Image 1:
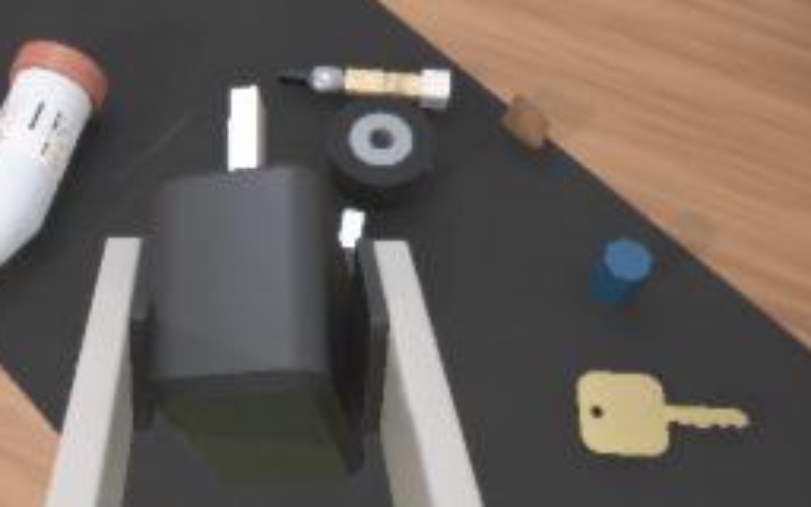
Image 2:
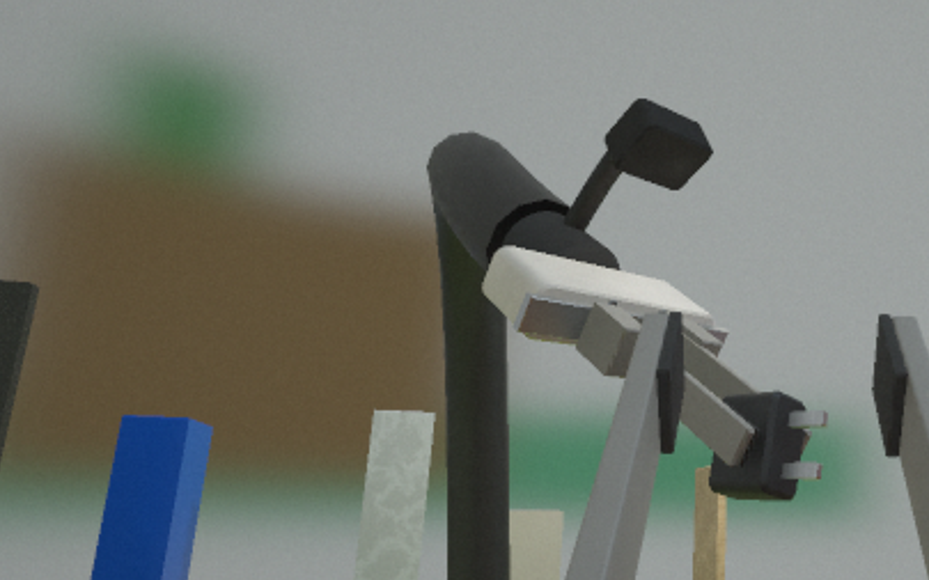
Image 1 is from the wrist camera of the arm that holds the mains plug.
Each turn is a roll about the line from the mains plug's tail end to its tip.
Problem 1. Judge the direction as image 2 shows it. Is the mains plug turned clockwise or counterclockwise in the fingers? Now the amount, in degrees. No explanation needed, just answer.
Clockwise, 13.3 degrees
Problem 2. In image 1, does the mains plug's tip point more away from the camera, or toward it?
Away
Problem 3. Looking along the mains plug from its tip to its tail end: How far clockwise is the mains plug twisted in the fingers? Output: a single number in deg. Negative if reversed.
13.3
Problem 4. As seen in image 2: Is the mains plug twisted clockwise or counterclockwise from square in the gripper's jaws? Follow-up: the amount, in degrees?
Clockwise, 13.3 degrees
